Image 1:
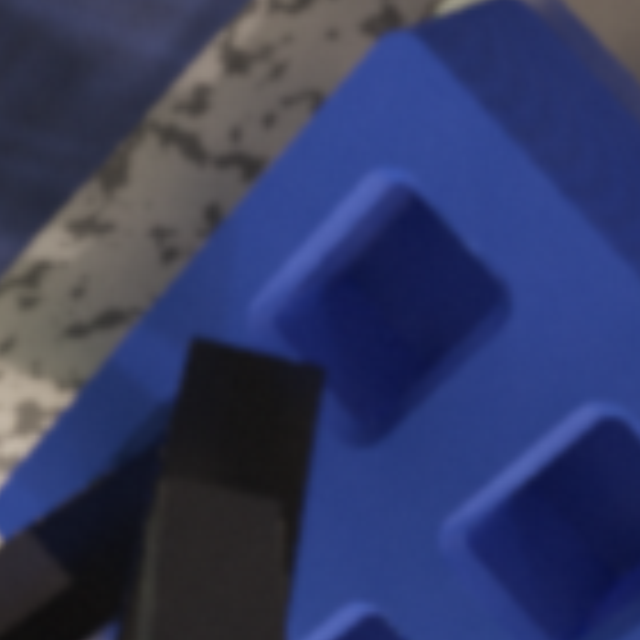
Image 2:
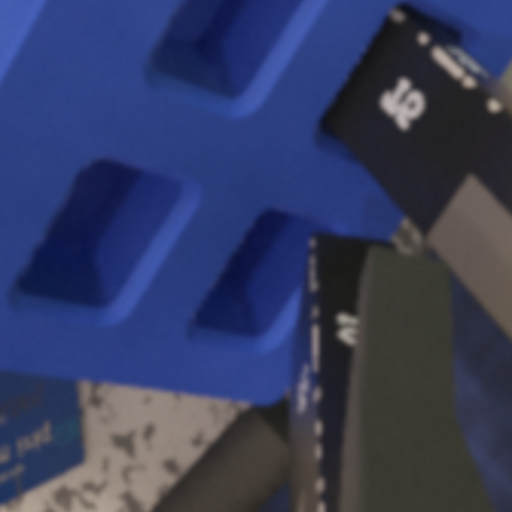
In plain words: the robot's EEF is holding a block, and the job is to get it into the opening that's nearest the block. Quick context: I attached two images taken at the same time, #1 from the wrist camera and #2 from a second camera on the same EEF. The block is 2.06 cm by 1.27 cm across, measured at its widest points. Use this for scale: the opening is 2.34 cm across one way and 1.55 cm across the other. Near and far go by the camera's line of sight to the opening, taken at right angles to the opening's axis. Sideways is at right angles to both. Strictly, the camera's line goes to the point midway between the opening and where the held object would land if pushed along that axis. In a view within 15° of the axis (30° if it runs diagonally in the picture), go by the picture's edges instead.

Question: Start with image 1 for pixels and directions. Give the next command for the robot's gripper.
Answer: Tilt the block's tail end 29° toward the top of the picture and 5° to the far side, pivoting on its tip. Roll it 22° clockwise, as seen from its tail end. Move the block 1.7 mm toward the top of the picture and 9.1 mm to the near side. Then slide it straight in.
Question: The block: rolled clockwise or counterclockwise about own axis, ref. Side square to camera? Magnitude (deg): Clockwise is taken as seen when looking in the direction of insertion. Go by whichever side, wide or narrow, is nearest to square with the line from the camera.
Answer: 2° clockwise
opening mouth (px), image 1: [373, 313]
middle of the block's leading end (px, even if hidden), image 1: [239, 425]
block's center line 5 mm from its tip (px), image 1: [231, 462]
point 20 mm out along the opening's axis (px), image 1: [267, 383]
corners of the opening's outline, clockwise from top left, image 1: [391, 178], [502, 300], [355, 439], [255, 325]
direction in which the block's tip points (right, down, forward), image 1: [0.12, -0.65, 0.75]
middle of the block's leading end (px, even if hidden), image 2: [343, 297]
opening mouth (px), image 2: [269, 283]
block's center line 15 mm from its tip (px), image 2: [347, 349]
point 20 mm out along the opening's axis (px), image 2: [325, 367]
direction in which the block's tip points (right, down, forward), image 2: [-0.12, -0.35, 0.93]
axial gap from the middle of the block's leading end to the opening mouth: 15.4 mm
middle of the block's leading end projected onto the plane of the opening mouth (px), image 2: [298, 236]
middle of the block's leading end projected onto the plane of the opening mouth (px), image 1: [320, 369]
